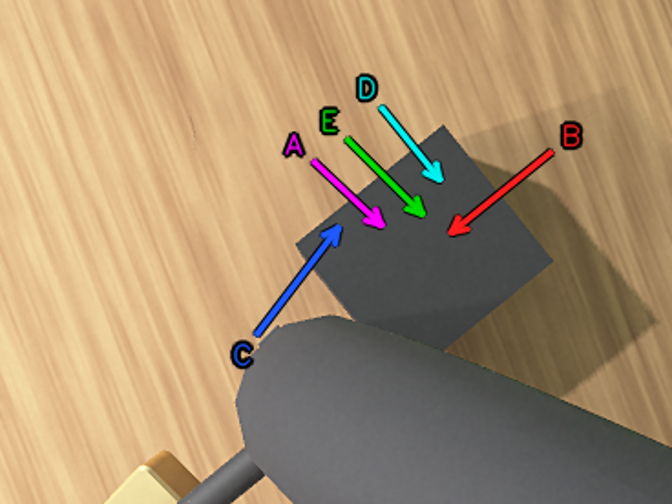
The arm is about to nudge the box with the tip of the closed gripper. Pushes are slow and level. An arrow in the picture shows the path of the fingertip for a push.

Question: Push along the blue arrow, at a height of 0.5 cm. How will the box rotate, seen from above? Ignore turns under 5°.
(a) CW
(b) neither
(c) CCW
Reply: a
